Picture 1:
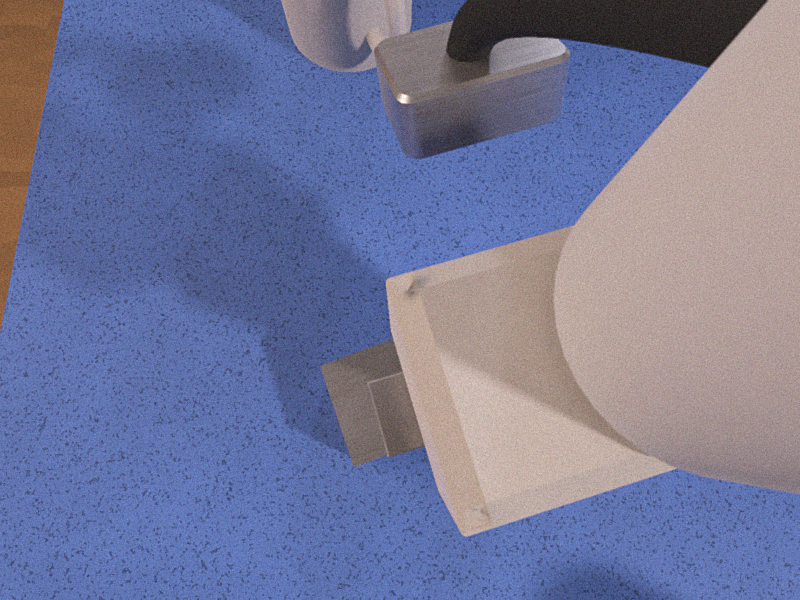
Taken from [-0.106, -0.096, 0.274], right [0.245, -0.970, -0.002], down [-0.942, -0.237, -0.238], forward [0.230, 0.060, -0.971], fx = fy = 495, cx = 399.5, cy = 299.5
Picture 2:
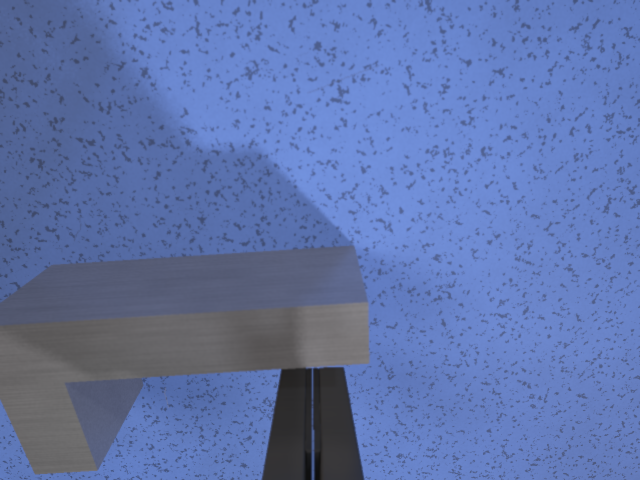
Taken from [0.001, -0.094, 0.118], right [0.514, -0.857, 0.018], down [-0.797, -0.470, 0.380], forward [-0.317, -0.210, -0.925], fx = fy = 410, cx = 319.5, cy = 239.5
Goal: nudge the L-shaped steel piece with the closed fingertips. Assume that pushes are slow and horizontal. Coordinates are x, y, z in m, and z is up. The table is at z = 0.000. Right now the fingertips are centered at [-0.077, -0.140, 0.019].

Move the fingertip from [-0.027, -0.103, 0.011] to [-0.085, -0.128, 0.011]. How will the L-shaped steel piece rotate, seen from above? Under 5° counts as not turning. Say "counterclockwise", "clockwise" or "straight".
clockwise
